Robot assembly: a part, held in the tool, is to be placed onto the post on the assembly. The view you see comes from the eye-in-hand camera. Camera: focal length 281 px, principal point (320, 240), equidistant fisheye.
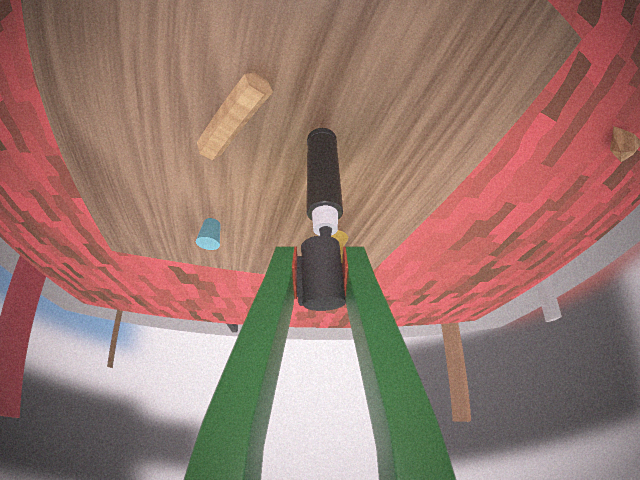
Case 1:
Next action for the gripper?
Swing the part's back end 2° left, pivoting on its leading end. Move the part 3.1 mm right and 7.9 mm to the far side. Then guide it straight on.
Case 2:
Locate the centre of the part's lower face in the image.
(320, 245)
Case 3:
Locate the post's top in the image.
(326, 241)
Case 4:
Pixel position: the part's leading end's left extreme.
(301, 246)
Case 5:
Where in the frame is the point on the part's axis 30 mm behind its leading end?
(324, 301)
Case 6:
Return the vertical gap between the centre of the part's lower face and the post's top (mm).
7.2 mm
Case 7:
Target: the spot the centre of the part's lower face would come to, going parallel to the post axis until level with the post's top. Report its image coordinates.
(320, 233)
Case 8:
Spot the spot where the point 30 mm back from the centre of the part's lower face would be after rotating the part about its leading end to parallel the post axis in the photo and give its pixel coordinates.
(321, 301)
